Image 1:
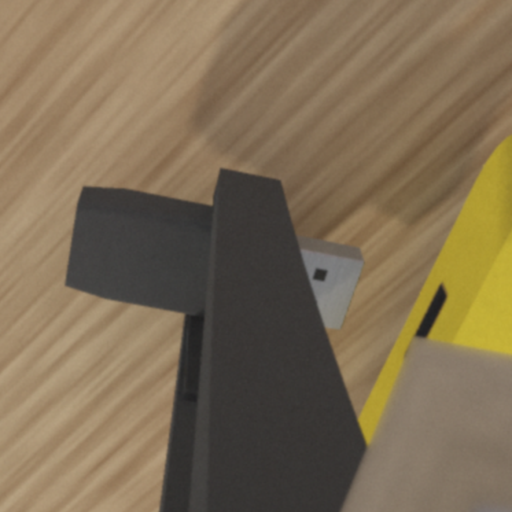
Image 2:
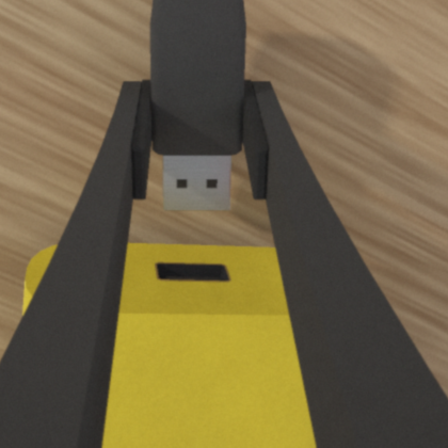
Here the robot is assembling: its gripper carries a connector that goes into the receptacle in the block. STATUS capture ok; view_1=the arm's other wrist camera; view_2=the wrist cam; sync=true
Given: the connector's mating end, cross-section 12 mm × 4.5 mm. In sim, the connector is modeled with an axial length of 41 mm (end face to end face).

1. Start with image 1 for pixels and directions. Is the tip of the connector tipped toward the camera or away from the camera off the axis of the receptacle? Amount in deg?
Away, 4.3°

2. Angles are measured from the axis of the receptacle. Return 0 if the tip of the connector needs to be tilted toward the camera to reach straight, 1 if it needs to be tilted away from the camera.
0

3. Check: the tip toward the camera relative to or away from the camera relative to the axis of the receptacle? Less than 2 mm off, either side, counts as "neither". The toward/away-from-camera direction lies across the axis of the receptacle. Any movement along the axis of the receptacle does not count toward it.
Away

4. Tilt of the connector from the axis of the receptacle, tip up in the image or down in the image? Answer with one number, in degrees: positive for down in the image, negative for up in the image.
-9.3

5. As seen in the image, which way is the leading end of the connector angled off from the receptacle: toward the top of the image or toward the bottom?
top

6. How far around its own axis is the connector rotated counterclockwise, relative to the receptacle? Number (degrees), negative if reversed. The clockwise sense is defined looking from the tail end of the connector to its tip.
-7.3
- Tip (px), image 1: [350, 289]
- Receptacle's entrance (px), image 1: [425, 328]
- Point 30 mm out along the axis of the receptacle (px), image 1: [227, 254]
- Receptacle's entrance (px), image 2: [192, 272]
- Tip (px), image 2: [196, 204]
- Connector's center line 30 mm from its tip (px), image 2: [197, 49]
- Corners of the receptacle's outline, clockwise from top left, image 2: [156, 263], [224, 264], [229, 281], [158, 279]
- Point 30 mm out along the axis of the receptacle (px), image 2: [212, 112]
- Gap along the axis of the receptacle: 0.0111 m
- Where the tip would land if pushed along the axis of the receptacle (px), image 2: [189, 259]
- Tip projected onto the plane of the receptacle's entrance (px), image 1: [421, 315]

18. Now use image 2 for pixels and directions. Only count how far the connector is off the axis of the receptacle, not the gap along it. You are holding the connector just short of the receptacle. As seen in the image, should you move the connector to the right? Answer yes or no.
Yes

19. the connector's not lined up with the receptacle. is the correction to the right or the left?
to the right
